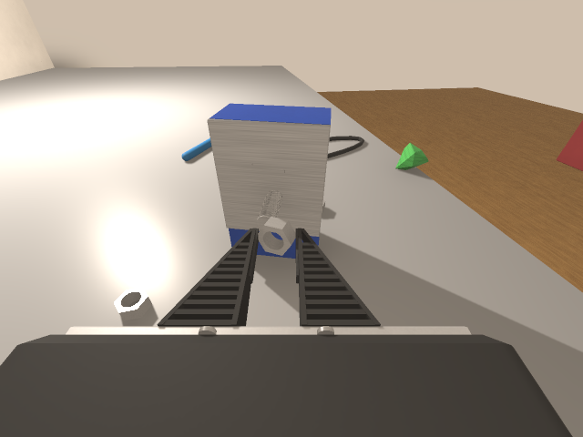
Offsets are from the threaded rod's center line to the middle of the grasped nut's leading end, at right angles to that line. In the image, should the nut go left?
Yes
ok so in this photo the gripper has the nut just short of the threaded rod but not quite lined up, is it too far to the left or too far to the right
too far to the right
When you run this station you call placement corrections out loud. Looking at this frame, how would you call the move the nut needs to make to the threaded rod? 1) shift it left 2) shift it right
1
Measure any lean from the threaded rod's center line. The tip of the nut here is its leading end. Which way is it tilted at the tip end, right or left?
right
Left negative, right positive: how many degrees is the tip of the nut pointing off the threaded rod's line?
13°
